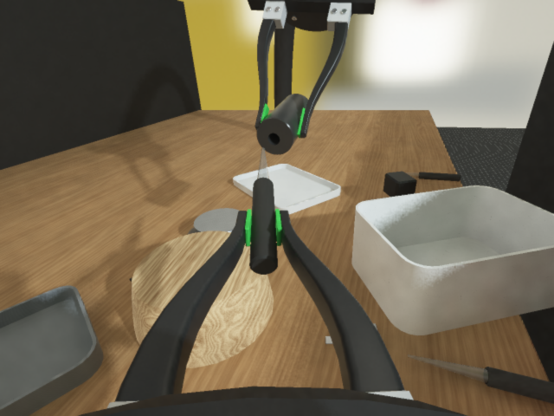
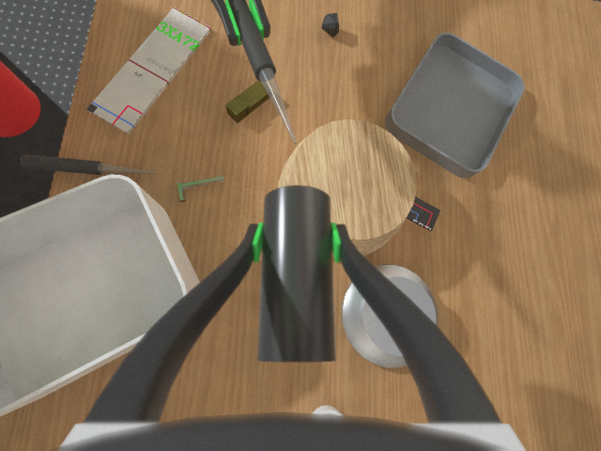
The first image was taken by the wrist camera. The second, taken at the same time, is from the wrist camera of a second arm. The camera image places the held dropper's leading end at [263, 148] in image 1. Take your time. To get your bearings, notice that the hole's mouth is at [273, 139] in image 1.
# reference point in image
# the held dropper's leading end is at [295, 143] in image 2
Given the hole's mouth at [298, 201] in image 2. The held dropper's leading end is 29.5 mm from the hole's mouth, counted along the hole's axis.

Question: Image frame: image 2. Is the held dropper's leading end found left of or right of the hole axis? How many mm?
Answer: 2 mm left
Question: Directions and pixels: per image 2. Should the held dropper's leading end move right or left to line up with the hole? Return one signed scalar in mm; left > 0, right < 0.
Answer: -2
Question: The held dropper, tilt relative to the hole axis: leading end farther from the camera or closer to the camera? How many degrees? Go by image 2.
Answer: 1 degree closer
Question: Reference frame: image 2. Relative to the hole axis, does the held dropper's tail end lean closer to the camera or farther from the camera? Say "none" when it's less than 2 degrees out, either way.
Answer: none
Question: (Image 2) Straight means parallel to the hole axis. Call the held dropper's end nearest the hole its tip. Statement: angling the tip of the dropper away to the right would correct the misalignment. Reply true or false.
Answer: false
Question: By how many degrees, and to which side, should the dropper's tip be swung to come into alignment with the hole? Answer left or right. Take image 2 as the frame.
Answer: 20 degrees, left
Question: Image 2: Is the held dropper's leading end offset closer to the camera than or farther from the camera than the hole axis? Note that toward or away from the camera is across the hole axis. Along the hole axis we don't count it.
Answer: Closer
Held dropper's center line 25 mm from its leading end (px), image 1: [263, 166]
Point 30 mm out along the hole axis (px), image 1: [260, 155]
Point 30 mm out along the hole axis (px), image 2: [298, 148]
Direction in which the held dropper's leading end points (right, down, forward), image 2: [0.34, 0.88, -0.34]
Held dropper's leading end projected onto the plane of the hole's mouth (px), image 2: [295, 197]
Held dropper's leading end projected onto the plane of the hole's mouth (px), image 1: [275, 133]
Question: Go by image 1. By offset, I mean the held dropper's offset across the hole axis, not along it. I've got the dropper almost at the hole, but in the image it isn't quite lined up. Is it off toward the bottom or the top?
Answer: top
